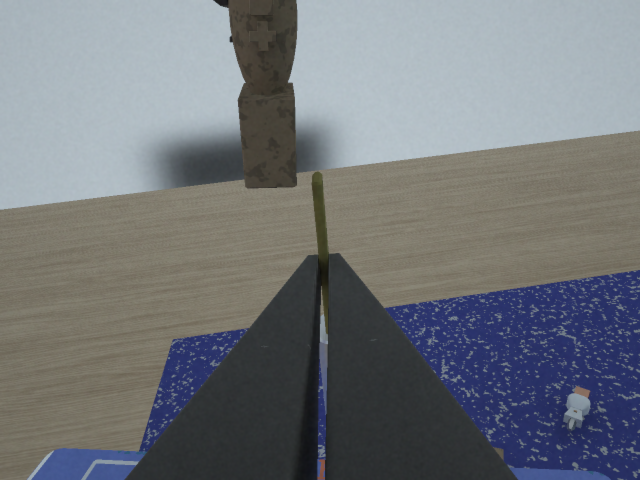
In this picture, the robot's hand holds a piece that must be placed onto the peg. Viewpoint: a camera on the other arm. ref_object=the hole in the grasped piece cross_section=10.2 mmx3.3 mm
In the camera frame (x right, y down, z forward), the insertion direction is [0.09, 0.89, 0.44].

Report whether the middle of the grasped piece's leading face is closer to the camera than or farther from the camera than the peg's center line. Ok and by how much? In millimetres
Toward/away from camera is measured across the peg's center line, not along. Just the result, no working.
4 mm closer
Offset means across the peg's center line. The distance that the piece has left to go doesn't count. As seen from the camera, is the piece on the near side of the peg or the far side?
near
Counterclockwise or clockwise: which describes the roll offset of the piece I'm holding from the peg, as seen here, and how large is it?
Counterclockwise, 5°.
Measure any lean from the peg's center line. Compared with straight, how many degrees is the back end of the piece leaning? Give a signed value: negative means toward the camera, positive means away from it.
-5°
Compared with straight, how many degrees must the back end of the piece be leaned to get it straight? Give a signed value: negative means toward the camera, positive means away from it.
+5°
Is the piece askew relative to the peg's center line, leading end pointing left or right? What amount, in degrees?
5° left
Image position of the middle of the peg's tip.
(316, 176)
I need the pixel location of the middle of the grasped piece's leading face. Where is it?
(271, 172)
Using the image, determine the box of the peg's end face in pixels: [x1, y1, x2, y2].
[314, 171, 319, 182]
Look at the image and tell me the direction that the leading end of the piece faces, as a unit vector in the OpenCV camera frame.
[0.00, 0.86, 0.50]
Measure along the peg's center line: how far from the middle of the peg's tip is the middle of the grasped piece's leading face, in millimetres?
3 mm
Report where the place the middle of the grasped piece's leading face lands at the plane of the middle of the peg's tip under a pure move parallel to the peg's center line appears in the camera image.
(273, 187)
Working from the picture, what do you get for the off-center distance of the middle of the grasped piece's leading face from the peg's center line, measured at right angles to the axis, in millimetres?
11
